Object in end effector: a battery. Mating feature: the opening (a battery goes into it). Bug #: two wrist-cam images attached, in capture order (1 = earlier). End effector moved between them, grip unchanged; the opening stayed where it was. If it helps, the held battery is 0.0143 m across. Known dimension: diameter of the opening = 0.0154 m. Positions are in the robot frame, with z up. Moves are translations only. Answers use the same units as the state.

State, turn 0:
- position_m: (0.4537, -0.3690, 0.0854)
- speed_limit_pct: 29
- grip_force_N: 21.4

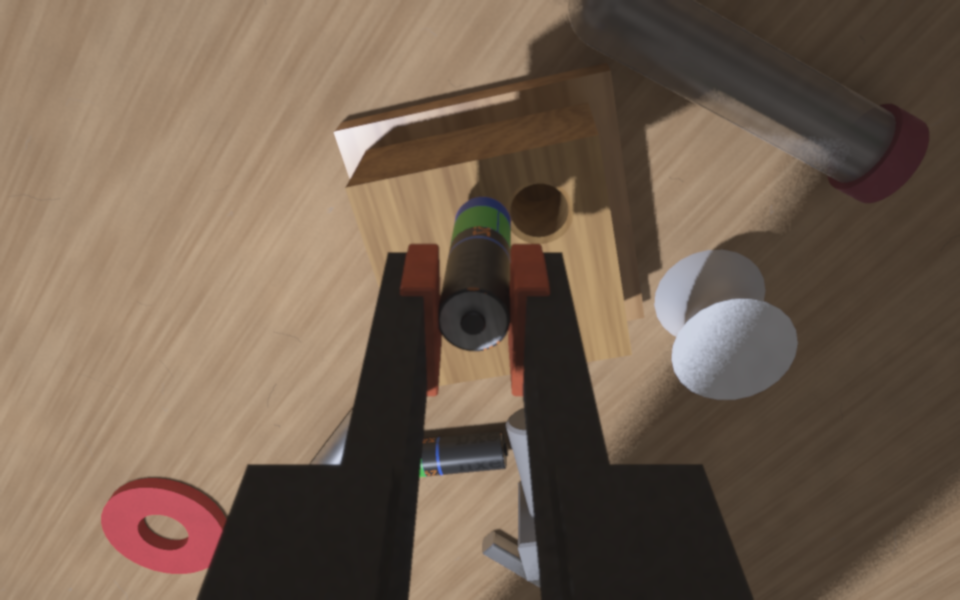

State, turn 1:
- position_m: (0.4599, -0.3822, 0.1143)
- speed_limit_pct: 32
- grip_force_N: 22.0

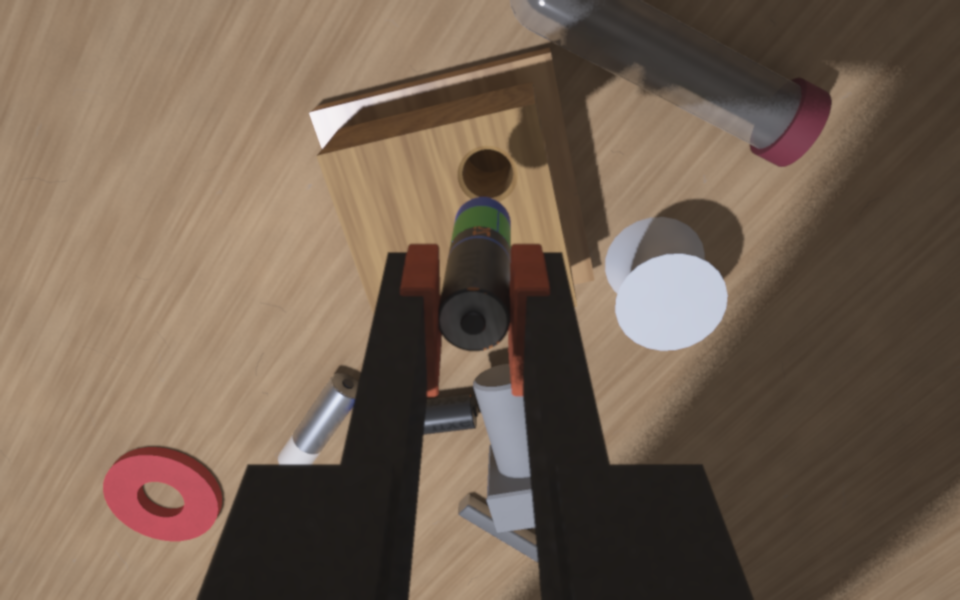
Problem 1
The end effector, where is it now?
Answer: (0.4599, -0.3822, 0.1143)
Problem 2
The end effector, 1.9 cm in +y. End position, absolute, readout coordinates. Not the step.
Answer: (0.4599, -0.3632, 0.1143)
